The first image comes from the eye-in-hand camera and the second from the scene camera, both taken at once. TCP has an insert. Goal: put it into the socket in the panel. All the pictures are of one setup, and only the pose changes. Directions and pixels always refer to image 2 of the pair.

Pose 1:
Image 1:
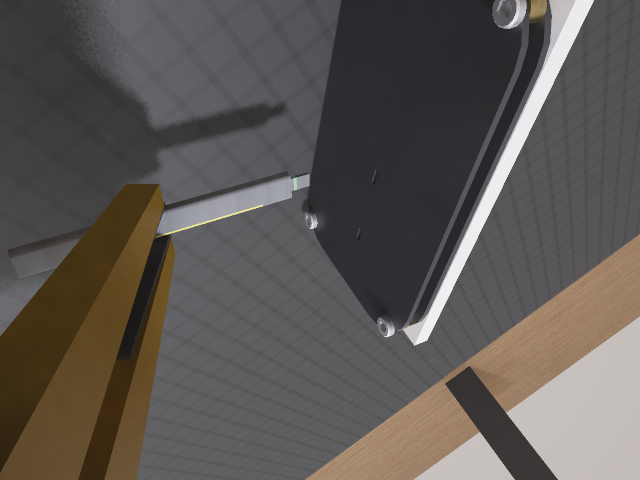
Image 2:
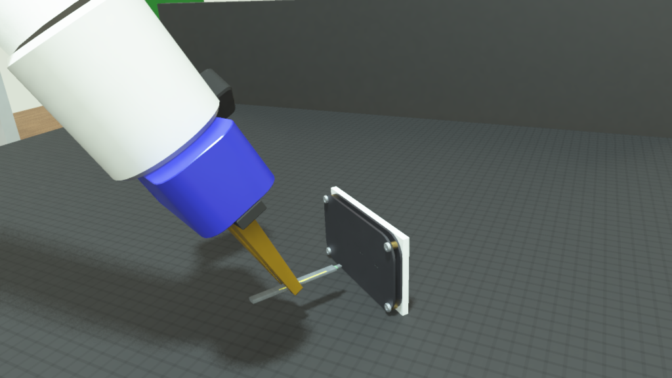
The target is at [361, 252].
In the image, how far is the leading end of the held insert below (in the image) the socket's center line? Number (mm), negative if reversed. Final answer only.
4.1
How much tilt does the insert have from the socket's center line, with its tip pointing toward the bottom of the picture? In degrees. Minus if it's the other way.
-4
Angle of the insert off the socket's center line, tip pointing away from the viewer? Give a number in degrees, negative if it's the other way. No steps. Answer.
5
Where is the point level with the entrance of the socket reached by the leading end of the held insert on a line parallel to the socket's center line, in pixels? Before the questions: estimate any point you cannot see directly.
[361, 258]

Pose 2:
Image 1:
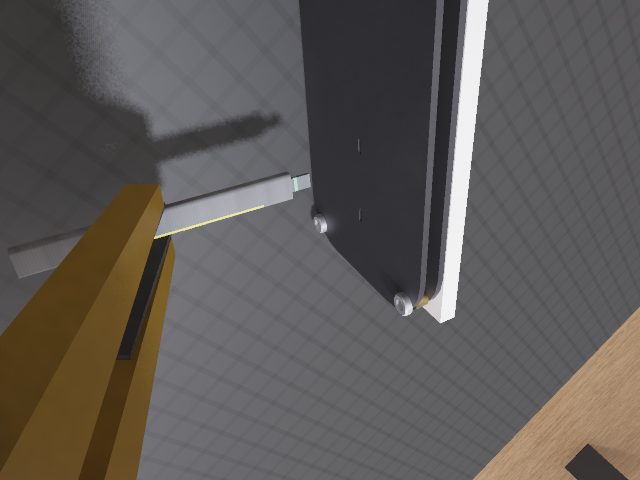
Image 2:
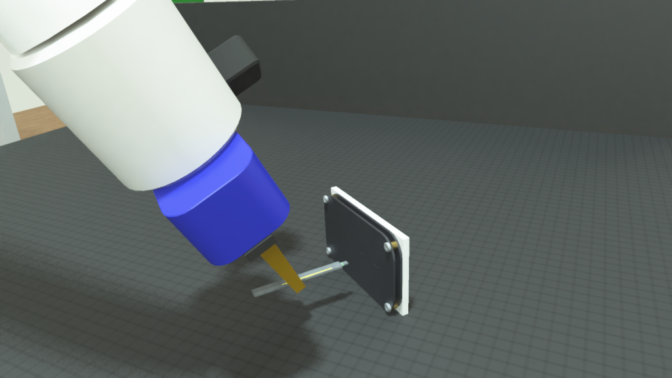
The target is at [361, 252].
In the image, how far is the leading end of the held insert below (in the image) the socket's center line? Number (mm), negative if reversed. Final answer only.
3.5
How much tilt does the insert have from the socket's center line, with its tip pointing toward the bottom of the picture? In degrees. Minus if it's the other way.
-1
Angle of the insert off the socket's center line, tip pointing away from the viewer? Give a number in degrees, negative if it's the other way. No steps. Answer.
-1
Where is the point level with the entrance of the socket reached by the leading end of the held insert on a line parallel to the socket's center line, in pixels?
[365, 256]

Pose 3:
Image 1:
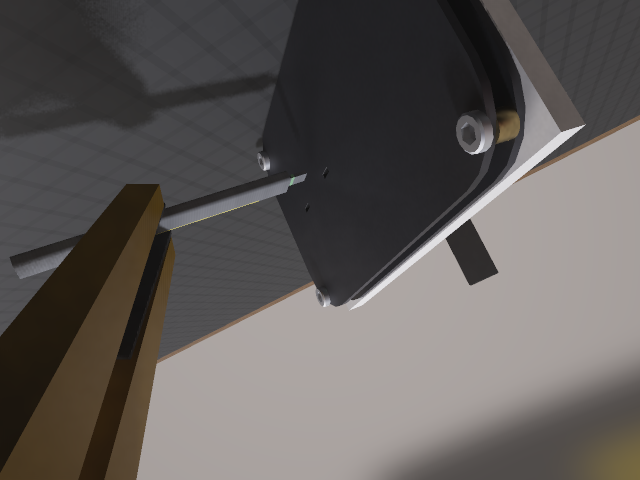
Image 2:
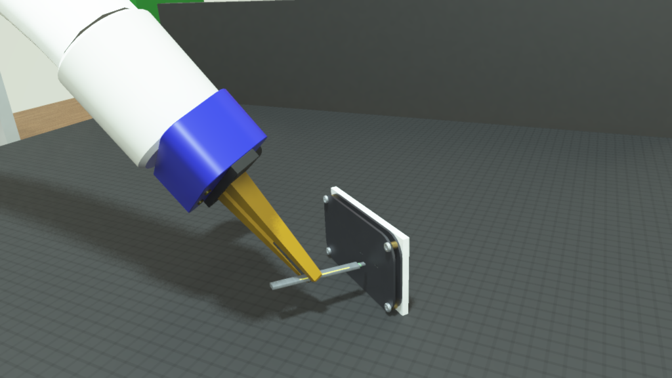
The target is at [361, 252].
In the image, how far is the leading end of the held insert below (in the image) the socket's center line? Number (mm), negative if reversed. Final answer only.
7.7
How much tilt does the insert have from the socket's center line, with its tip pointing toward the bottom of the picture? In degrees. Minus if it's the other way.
3
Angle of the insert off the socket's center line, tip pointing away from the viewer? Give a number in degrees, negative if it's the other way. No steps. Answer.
0
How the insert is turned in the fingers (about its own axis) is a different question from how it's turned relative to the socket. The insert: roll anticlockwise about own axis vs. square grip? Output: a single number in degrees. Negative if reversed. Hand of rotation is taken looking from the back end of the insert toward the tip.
-27
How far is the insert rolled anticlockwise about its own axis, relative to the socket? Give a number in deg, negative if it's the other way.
5
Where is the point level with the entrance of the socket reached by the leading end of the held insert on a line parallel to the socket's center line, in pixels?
[367, 262]

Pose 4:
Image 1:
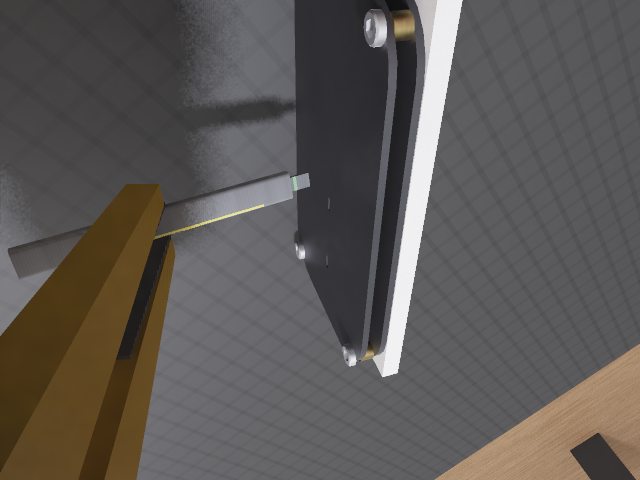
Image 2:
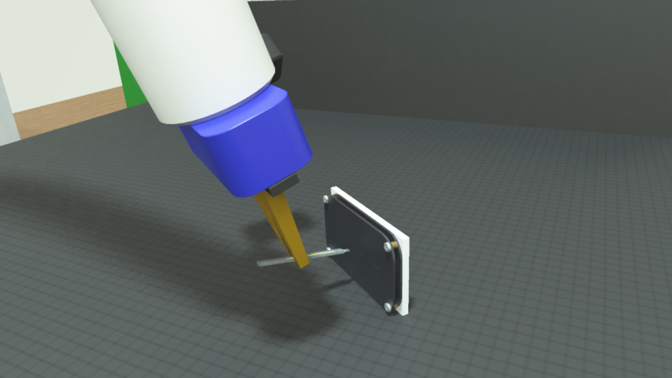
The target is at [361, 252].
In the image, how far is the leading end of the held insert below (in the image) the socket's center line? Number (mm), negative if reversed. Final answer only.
-4.5
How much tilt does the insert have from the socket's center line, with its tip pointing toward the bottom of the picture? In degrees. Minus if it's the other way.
7
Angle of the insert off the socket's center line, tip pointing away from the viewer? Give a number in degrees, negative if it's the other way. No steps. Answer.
6
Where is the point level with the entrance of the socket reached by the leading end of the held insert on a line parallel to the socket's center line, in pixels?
[355, 248]
